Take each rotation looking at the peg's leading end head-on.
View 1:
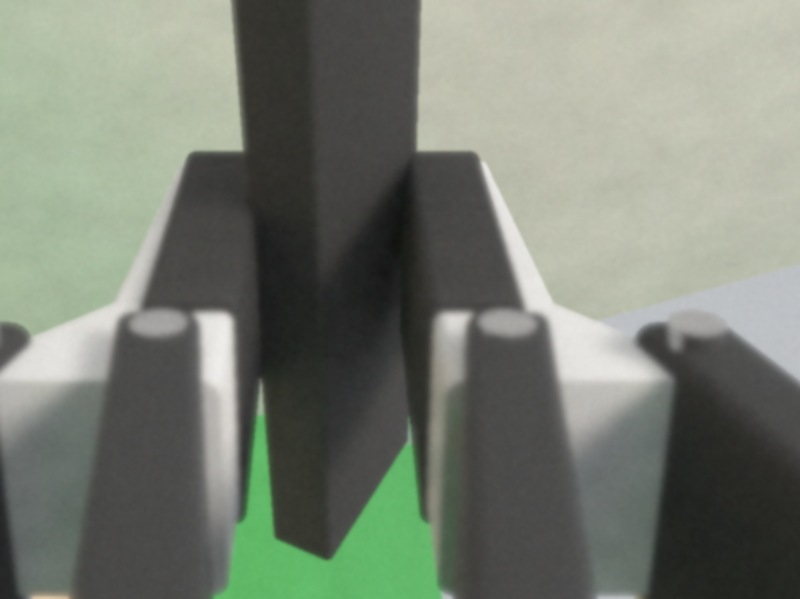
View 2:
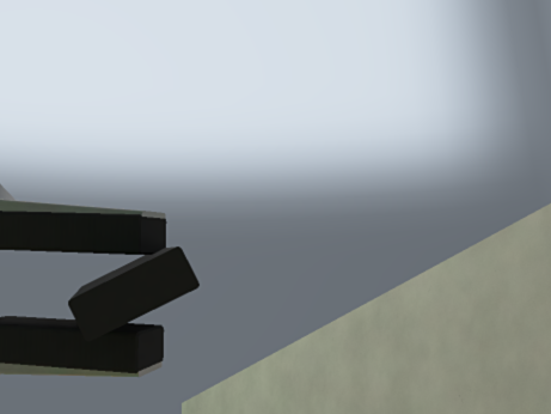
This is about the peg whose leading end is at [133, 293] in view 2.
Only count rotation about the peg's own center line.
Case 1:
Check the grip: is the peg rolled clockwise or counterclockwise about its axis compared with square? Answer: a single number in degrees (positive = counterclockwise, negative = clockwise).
28
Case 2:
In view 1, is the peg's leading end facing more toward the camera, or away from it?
Away
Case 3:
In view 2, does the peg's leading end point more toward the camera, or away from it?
Toward
